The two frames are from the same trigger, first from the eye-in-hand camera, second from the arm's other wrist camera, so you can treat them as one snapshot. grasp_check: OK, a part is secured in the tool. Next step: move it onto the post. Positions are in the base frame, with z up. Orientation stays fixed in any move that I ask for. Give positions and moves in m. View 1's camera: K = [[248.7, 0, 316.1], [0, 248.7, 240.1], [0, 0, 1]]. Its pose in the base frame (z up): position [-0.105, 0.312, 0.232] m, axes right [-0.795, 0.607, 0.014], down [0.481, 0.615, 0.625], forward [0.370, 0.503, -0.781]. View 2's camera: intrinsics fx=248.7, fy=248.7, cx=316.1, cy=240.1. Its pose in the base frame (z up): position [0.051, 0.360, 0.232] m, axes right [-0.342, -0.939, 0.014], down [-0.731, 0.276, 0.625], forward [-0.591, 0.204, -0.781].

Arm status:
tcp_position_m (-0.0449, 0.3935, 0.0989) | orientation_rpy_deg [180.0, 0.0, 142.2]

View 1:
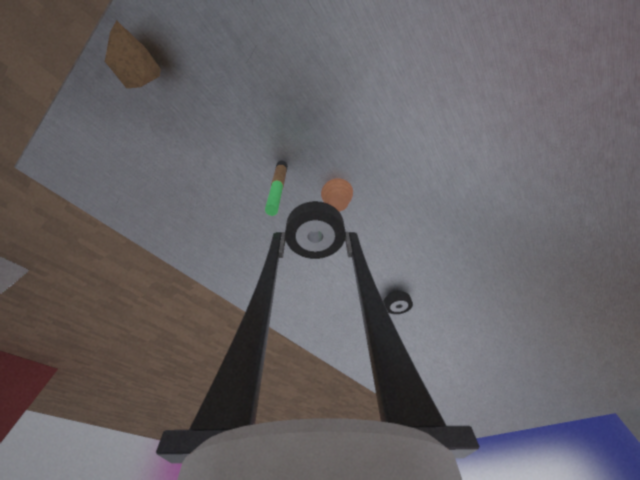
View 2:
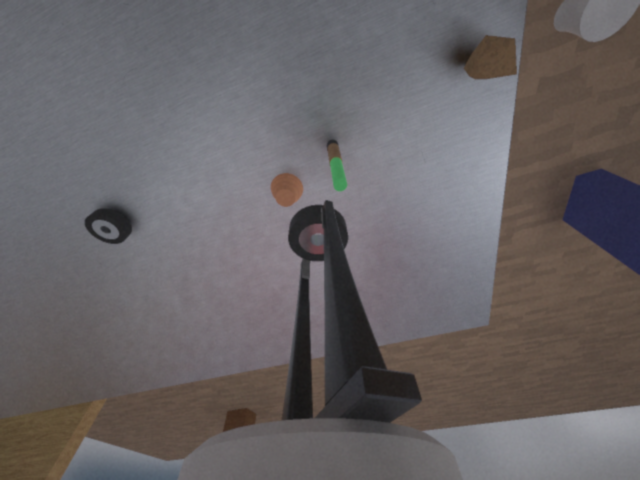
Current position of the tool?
(-0.0449, 0.3935, 0.0989)

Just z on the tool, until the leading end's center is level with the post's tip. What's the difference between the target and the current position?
(0.0000, 0.0000, -0.0108)

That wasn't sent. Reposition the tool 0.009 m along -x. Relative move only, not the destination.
(-0.0090, 0.0000, 0.0000)
